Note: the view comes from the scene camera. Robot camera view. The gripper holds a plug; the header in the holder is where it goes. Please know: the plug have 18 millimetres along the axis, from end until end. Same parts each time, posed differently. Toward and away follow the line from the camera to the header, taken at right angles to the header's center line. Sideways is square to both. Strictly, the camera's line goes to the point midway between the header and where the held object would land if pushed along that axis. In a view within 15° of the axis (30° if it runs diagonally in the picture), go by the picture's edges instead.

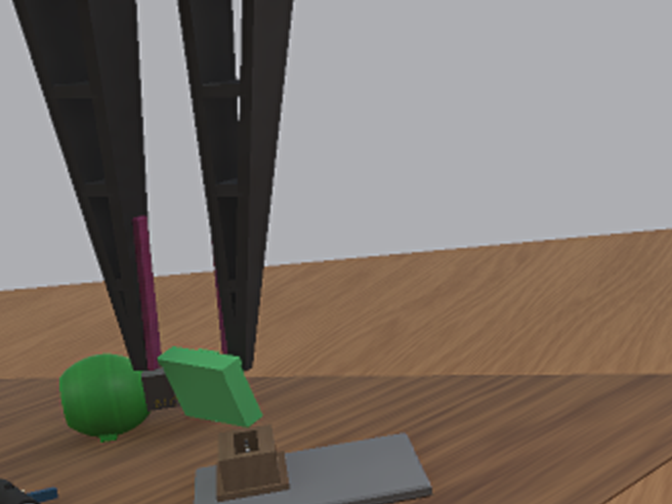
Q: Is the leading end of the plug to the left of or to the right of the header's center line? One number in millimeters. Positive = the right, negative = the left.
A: -4.1
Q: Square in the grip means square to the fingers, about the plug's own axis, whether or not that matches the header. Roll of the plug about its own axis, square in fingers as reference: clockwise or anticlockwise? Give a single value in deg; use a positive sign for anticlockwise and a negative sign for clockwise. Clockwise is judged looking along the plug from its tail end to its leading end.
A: -25
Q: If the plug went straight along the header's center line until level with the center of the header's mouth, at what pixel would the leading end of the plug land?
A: x=228, y=440

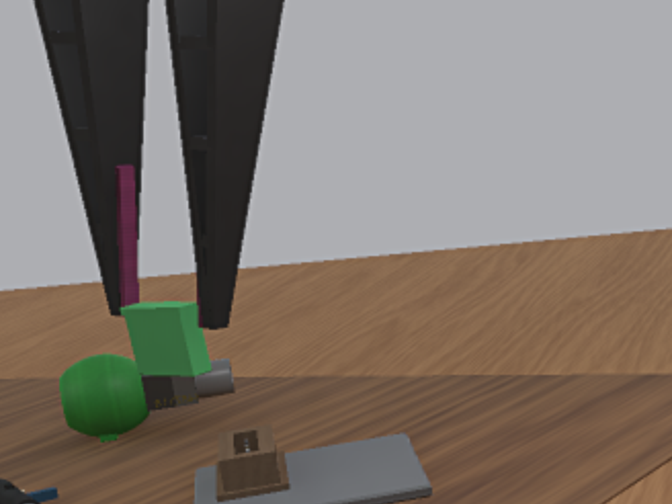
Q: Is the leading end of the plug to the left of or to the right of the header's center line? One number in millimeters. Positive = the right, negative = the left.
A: -13.9
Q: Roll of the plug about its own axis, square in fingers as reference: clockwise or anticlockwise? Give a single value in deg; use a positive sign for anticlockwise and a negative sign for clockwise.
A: -7
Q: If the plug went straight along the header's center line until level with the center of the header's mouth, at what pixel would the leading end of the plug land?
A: x=188, y=442

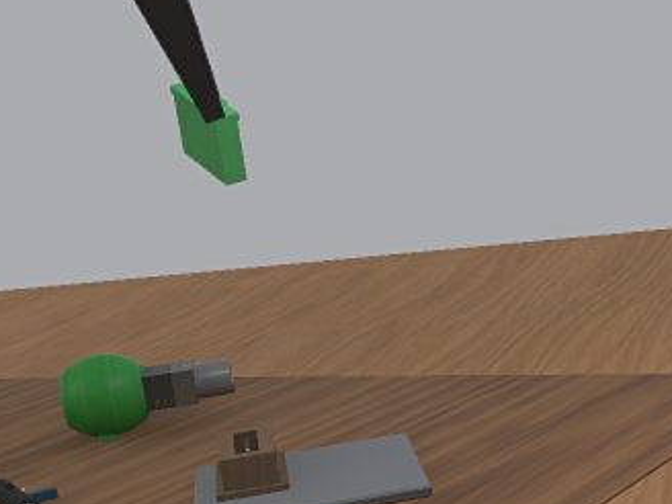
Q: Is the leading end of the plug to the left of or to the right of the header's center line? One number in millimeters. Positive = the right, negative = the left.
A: 4.5
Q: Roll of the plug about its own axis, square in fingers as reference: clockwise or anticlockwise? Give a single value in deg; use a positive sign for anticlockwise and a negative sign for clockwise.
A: 22
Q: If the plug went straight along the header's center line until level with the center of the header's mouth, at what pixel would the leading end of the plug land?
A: x=263, y=437

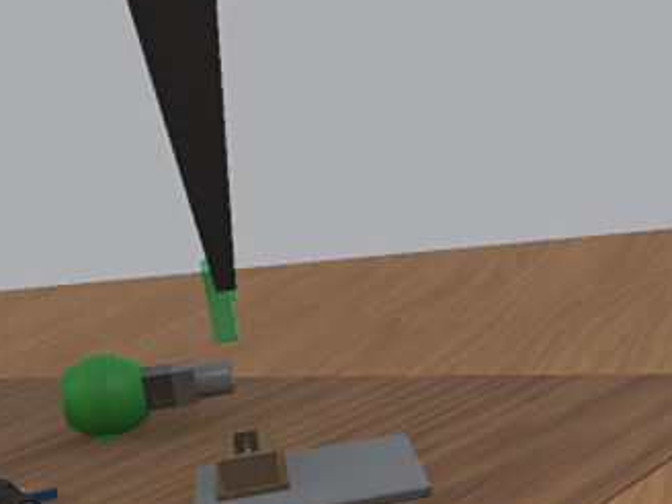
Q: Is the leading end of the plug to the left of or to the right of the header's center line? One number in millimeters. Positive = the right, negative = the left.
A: 0.0
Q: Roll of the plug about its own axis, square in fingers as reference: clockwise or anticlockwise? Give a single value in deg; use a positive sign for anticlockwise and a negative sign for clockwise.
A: 0
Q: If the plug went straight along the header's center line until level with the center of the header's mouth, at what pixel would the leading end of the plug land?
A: x=245, y=441

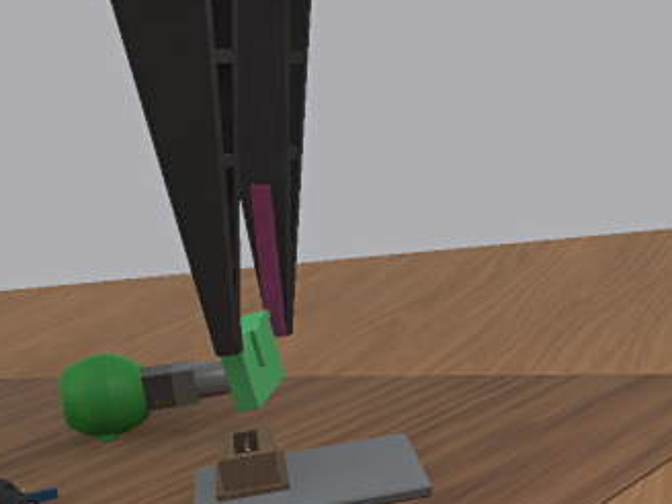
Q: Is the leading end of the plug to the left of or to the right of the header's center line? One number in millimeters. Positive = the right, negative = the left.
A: 6.1
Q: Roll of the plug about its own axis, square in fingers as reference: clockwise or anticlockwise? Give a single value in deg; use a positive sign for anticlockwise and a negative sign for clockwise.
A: 4
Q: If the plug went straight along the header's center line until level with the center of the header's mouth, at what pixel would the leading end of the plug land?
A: x=270, y=440

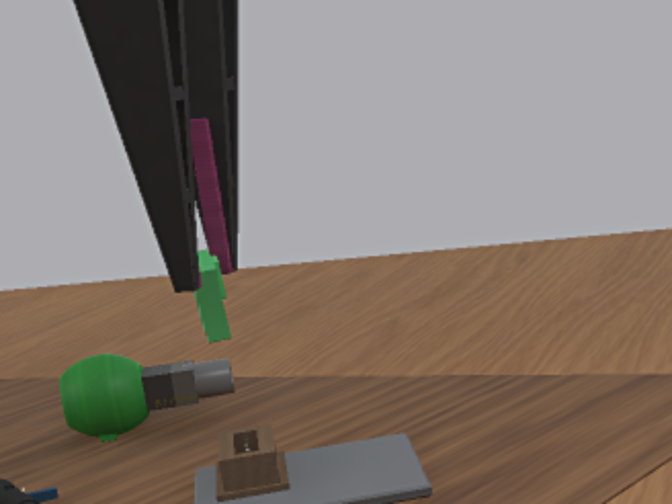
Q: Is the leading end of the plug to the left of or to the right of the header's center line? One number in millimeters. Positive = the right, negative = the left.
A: -2.2
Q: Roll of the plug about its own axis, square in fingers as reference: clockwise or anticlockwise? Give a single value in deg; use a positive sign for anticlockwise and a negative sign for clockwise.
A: 24
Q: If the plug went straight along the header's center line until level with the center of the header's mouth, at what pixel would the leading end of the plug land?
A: x=237, y=444

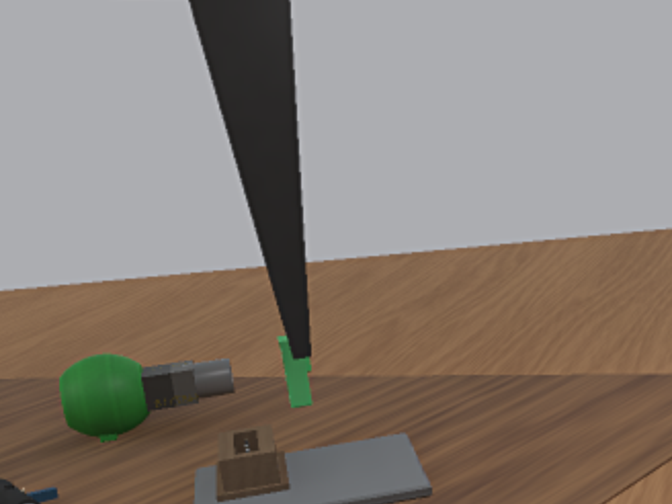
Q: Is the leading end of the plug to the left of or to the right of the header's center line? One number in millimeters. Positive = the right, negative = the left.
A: 15.5
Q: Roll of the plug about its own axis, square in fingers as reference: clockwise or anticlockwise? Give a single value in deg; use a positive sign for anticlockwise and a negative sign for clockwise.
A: 0
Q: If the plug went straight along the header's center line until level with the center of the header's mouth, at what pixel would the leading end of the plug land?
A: x=302, y=410

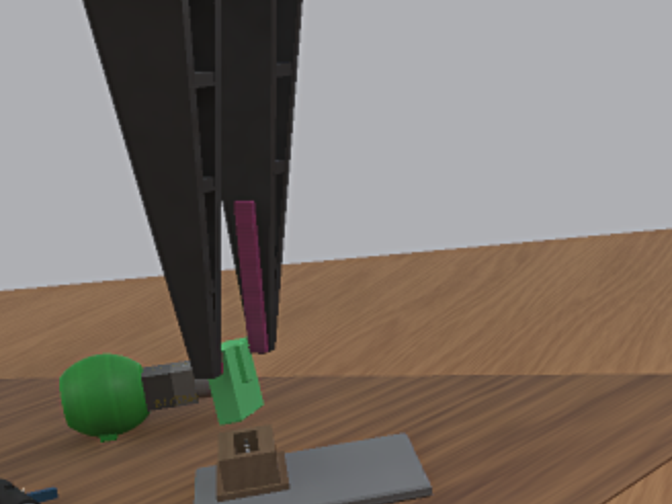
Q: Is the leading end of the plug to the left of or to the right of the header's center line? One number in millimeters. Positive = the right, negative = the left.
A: 0.4
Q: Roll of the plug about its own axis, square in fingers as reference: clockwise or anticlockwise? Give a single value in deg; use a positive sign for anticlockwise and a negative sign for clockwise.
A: 13
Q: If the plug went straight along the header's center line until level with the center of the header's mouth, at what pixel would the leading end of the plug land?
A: x=248, y=449
